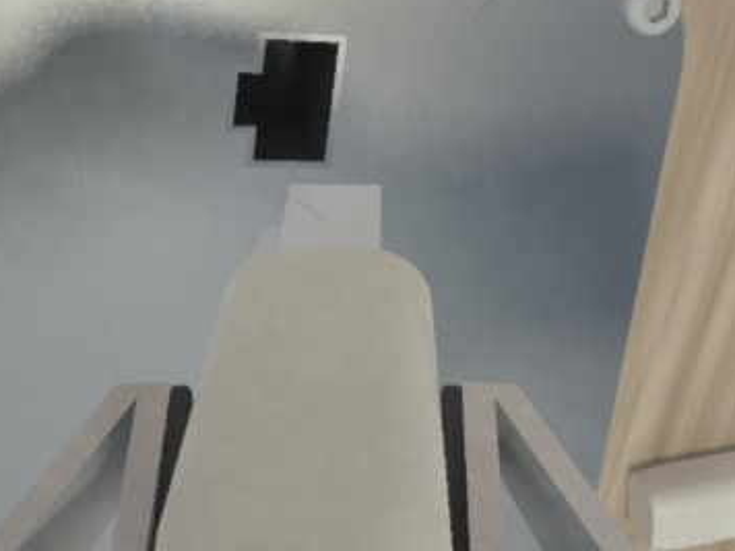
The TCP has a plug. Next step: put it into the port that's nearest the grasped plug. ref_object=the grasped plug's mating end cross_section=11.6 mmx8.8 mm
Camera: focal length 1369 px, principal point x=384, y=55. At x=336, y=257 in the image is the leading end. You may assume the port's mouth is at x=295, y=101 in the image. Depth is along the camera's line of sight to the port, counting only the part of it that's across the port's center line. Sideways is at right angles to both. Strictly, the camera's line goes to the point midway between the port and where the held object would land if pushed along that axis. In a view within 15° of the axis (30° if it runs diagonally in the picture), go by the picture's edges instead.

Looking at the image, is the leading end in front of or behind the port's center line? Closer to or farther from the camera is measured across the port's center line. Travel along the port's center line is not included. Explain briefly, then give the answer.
Leading end at x=336, y=257, port at x=295, y=101
Gap along the axis ≈ 27.1 mm
Pushed straight in, it lands at x=274, y=124
Its miss has a component of 11.4 px away from the viewer
Scale that way ≈ 9.95 px/mm
Offset = 11.4 / 9.95 = 1.1 mm
Answer: behind
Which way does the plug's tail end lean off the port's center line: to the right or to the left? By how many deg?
left, 11°
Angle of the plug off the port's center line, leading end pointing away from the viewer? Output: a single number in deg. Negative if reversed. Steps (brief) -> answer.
Leading end at x=336, y=257
30 mm back along its center line: x=317, y=472
If it were straight, that would be at x=452, y=508
The difference has a component of 82.6 px toward the viewer
At about 15.13 px/mm, that's 82.6 / 15.13 = 5.5 mm
Its tail end leans asin(5.5 / 30) = 11° that way, so its leading end points away from the viewer
Answer: 11
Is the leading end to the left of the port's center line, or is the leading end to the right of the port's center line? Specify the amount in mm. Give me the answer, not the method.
left, 2.7 mm
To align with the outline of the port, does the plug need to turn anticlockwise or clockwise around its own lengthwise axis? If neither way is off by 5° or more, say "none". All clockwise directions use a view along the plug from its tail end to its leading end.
clockwise
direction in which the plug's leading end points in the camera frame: [0.00, -0.23, 0.97]
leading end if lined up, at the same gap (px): x=362, y=229
